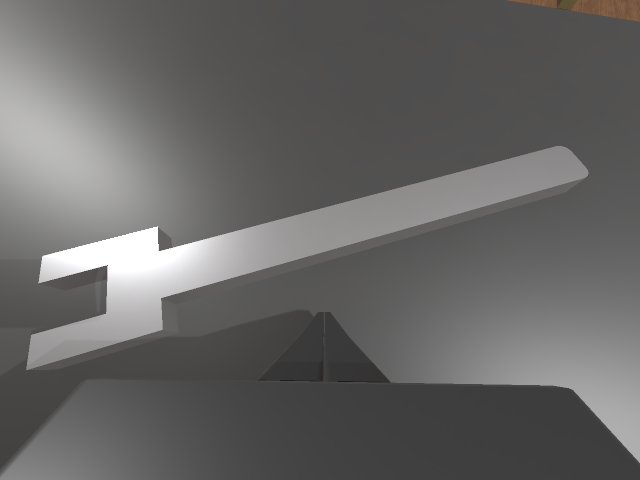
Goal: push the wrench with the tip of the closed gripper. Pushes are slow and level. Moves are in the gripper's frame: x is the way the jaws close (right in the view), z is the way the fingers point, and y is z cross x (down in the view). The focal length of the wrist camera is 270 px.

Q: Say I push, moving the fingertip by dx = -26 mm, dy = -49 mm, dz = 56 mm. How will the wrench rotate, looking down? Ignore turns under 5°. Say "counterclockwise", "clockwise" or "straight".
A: clockwise
